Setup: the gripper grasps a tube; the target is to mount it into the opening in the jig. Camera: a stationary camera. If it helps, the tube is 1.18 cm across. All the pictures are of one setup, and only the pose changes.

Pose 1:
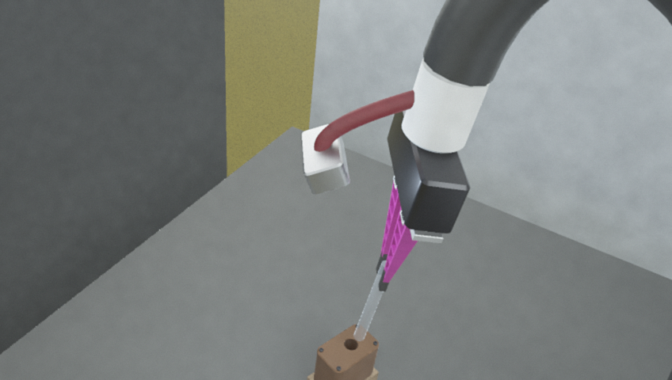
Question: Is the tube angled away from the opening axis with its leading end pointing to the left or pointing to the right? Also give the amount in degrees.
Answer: Left, 7°

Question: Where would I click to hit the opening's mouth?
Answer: (351, 344)

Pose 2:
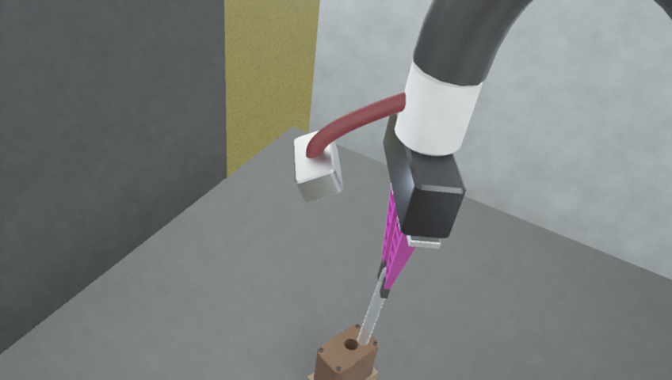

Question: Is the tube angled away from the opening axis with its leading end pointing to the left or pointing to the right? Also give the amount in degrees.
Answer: Left, 6°

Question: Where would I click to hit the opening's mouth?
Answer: (351, 344)

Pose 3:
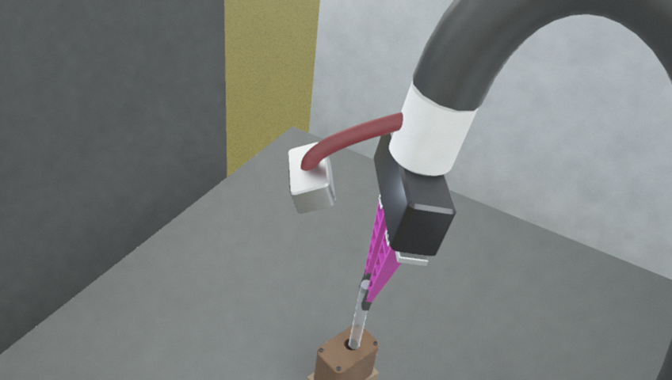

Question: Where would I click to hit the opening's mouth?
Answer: (351, 344)

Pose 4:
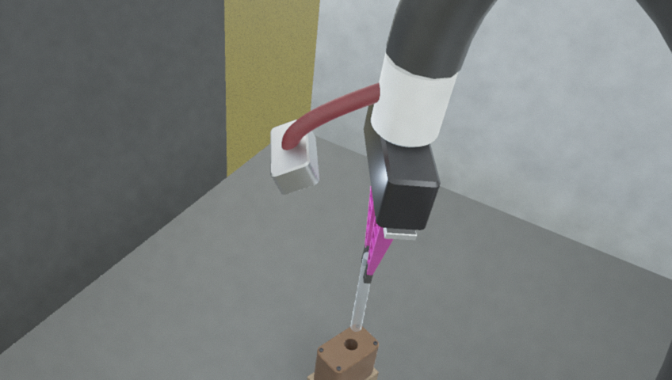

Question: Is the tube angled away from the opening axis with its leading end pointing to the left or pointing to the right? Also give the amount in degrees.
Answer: 0°

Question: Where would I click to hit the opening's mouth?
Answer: (351, 344)

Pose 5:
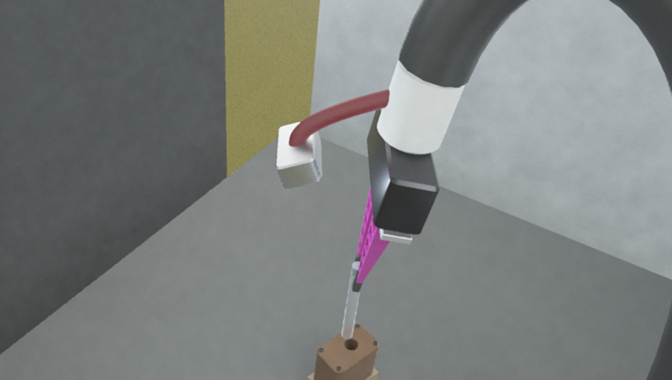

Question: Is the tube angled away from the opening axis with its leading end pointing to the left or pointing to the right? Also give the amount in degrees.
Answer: 0°

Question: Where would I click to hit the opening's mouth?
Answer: (351, 344)

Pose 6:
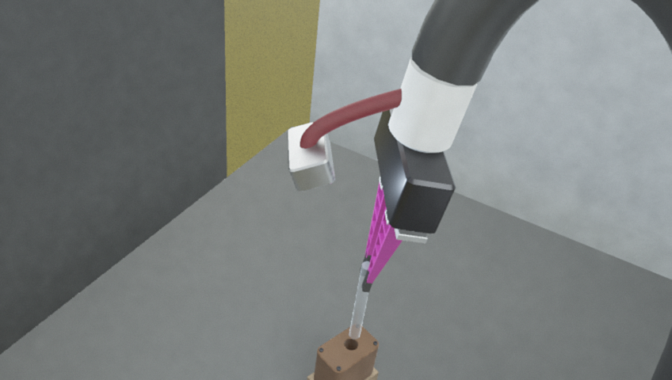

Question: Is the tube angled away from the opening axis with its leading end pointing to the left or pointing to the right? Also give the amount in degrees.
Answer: 0°

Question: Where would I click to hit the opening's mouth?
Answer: (351, 344)

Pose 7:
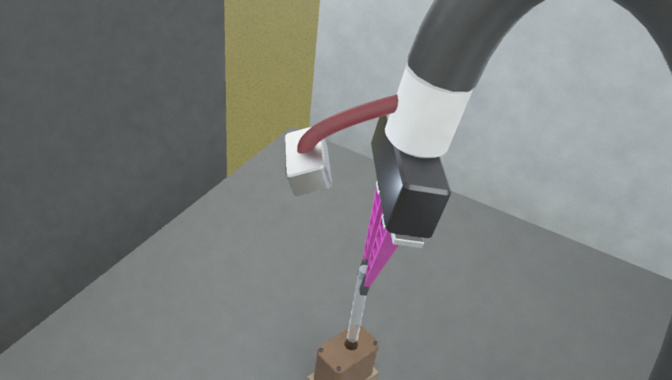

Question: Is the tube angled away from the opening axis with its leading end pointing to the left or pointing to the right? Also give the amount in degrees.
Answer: 0°

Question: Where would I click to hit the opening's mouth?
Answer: (351, 344)
